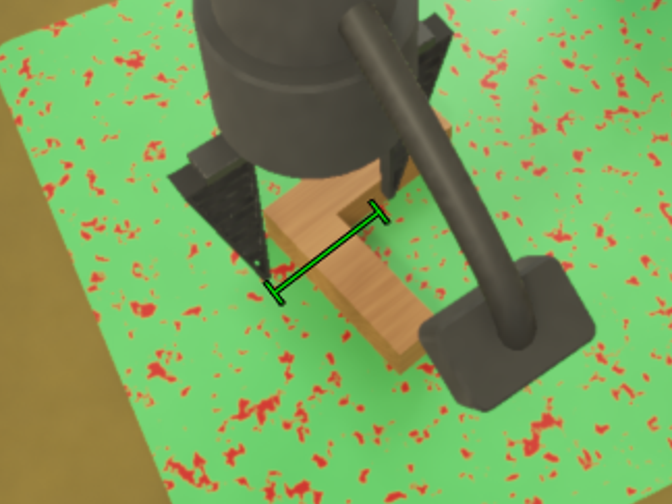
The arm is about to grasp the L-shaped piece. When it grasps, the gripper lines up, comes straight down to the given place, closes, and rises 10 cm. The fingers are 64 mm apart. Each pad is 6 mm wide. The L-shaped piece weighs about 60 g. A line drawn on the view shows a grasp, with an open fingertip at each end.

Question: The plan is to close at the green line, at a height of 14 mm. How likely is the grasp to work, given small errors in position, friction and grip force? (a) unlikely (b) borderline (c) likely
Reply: c
